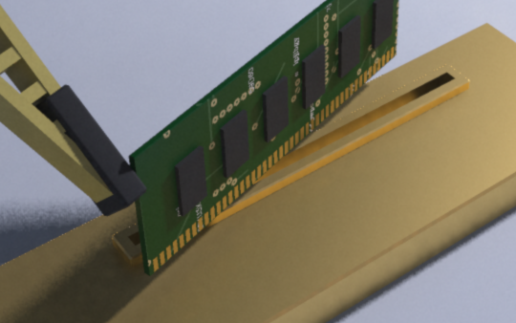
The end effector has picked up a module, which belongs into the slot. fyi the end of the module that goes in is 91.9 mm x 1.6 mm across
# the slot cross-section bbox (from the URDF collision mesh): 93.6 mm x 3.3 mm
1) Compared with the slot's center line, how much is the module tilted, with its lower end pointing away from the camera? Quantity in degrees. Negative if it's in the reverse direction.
0
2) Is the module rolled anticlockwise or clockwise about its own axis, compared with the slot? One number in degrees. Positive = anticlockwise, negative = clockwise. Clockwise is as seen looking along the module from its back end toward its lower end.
16
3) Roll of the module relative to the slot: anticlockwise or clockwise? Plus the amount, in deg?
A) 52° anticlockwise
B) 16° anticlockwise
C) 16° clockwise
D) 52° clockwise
B
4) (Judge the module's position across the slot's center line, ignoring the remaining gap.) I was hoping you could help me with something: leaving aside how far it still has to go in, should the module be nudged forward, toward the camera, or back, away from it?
back
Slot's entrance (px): (304,151)
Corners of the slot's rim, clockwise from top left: (130,235), (444,73), (453,79), (138,244)
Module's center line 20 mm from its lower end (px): (282,87)
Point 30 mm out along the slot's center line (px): (303,52)
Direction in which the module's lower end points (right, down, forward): [0.00, 0.79, 0.61]
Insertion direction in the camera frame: [0.00, 0.79, 0.61]
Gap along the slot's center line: 2.8 mm
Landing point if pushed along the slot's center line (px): (284,161)
